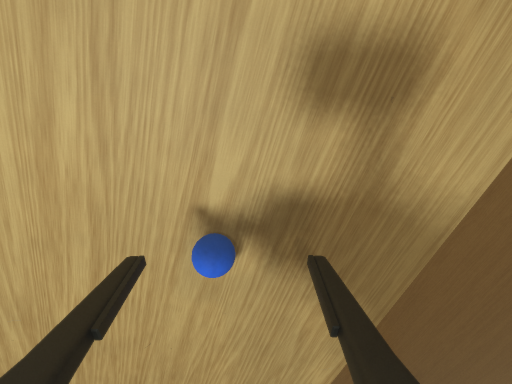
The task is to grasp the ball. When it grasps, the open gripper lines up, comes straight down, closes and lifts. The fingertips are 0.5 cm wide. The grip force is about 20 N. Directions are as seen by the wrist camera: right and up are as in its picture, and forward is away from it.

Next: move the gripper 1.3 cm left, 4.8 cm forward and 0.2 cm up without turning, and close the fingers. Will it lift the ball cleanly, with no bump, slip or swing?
No.
